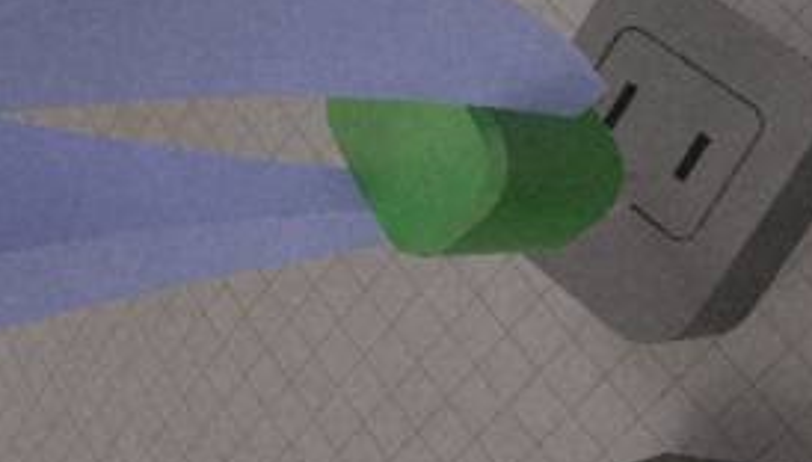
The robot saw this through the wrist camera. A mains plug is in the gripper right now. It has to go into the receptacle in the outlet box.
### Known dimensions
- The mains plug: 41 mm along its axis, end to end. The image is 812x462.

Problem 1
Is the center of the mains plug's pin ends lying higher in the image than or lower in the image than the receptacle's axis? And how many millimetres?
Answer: 3.9 mm lower
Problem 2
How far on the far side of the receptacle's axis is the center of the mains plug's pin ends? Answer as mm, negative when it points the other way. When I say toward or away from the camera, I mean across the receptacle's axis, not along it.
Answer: +0.6
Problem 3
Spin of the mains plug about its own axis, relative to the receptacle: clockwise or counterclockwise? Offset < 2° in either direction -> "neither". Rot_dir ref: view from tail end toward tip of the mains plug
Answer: clockwise
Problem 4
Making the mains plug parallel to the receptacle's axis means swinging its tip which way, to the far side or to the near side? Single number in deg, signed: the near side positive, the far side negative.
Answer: -1.1
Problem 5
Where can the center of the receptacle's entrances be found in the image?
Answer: (655, 131)
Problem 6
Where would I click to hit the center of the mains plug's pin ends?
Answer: (611, 151)
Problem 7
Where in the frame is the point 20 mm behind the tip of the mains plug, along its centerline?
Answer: (524, 142)
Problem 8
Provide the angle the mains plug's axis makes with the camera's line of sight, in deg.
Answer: 28.6
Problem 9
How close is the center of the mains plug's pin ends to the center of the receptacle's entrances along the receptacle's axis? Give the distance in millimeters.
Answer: 9.5 mm
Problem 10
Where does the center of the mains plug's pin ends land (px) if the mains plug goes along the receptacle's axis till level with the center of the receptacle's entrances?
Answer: (643, 158)
